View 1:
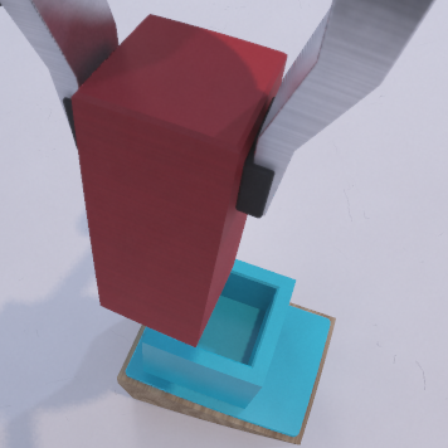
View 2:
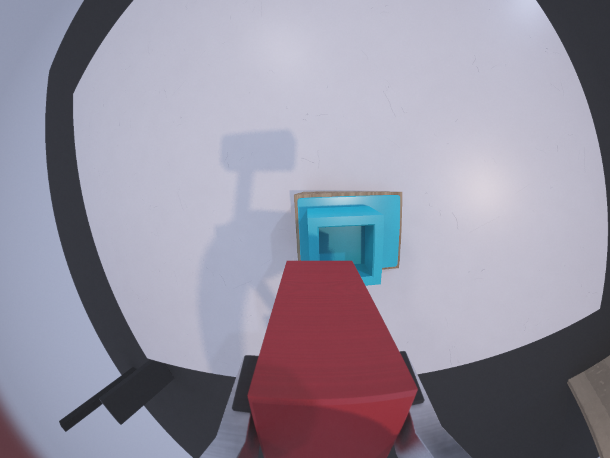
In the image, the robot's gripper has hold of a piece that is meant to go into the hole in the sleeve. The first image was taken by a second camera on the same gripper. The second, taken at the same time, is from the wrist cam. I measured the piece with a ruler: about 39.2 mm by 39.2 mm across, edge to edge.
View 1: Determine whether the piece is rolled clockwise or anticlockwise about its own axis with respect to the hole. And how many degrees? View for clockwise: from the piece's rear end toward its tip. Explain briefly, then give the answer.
Across its tip, its midline runs from [126, 268] to [212, 304]
Matched to the hole, that would run from [125, 270] to [213, 302]
So it's rolled about 3° clockwise
Answer: clockwise, 3 degrees

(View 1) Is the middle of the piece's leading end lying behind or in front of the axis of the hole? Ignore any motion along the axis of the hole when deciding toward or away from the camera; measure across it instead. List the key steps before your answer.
View 1: tip at [168, 286], hole at [223, 310]
View 2: tip at [319, 289], hole at [346, 253]
Let g be the gap along the axis, d the offset away from view 1's camera, and s the offset to the right in view 1
s ≈ -24.0 mm
In view 1 it looks 2.6 mm out along the axis: 0.41 g + 0.9 d + 0.11 s = 2.6
In view 2 it looks 13.2 mm out along the axis: 0.36 g - 0.91 d + 0.22 s = 13.2
Solving: g = 30.7 mm, d = -8.2 mm
Answer: in front

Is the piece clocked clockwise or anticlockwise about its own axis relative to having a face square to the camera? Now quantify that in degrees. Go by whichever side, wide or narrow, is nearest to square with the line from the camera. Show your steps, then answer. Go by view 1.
Across its tip, its midline runs from [126, 268] to [212, 304]
Square to the camera, that would run from [121, 282] to [216, 290]
So it's rolled about 20° clockwise
Answer: clockwise, 20 degrees

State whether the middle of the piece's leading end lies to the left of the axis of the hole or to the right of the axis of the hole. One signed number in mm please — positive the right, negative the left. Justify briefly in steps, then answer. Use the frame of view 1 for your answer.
Tip at [168, 286], hole at [223, 310]
Gap along the axis ≈ 30.7 mm
Pushed straight in, it lands at [166, 316]
Its miss has a component of 54.2 px to the left
Scale that way ≈ 2.25 px/mm
Offset = 54.2 / 2.25 = 24.1 mm
Answer: -24.1

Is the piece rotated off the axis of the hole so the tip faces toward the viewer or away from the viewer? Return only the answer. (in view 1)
toward

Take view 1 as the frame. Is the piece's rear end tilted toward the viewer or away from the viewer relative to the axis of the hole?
away
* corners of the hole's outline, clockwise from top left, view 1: [196, 259], [277, 288], [251, 365], [164, 333]
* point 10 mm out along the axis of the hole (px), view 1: [226, 301]
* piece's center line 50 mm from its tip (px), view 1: [175, 208]
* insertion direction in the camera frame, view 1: [-0.02, 0.59, 0.81]
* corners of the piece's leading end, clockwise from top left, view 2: [288, 261], [349, 261], [346, 314], [290, 314]
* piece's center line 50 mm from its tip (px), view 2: [322, 336]
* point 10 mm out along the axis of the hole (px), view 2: [349, 258]
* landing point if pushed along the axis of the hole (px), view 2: [317, 270]
